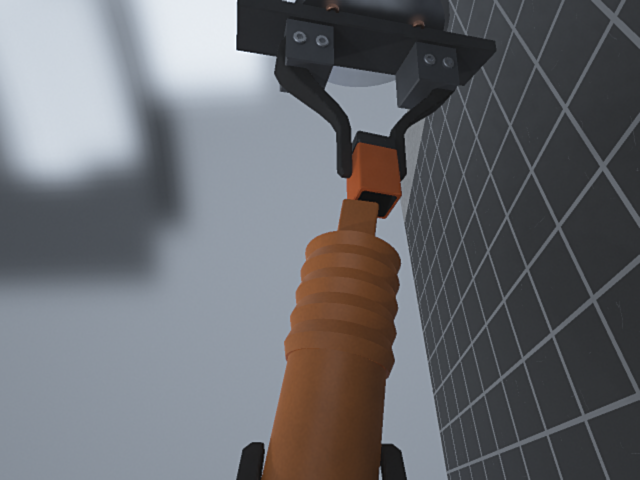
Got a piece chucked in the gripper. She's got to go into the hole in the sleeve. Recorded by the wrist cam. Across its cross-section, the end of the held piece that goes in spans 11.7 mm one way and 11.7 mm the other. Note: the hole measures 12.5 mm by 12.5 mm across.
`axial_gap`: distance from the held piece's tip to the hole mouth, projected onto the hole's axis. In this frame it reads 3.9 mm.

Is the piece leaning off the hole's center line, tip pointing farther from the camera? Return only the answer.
Yes
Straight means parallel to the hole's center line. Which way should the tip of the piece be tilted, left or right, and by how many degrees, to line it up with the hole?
Left, 9 degrees
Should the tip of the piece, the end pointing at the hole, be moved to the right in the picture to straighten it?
No
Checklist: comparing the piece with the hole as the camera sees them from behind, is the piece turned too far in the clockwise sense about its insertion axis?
No
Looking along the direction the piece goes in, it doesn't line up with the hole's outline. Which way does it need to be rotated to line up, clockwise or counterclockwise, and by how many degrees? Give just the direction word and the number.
clockwise 14
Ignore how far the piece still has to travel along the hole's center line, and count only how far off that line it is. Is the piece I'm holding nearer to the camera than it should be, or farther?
It's nearer than it should be.
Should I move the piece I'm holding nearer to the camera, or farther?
I should move it farther.
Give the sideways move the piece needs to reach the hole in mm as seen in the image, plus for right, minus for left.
+5.0 mm
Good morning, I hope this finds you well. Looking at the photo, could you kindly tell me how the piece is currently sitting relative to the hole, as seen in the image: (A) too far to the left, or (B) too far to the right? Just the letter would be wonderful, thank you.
A
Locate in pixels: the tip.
(359, 211)
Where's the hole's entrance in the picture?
(373, 204)
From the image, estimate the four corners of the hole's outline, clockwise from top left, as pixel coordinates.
(362, 190), (398, 196), (384, 217), (350, 212)
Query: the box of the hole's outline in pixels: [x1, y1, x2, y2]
[350, 190, 398, 217]
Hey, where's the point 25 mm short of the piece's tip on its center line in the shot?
(349, 276)
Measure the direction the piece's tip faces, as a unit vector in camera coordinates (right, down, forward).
[0.17, -0.82, 0.54]
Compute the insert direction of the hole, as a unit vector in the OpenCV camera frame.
[0.02, -0.85, 0.53]
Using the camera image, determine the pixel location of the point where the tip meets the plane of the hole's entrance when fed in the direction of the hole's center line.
(359, 201)
